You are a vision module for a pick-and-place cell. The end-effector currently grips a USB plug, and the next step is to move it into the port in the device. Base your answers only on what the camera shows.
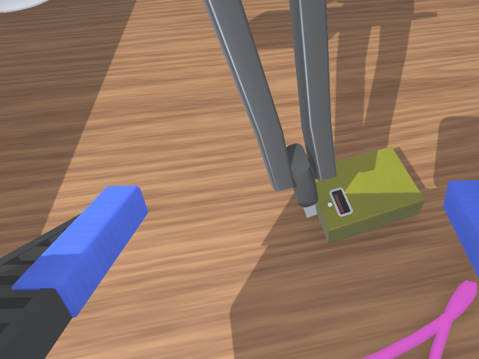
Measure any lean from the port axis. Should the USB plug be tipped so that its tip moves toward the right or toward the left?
Its tip should move toward the left.

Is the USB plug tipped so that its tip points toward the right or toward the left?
Its tip points toward the right.

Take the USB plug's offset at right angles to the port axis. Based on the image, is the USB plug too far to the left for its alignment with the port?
Yes

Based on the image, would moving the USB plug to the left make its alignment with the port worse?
Yes

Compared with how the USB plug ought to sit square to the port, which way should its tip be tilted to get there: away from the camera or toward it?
Toward it

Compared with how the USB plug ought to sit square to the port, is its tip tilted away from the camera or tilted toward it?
Away from the camera

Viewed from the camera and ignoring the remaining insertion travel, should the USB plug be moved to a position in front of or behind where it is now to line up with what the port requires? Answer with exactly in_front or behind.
behind

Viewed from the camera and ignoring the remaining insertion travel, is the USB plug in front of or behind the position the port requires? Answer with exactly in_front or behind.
in_front

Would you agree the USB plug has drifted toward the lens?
Yes
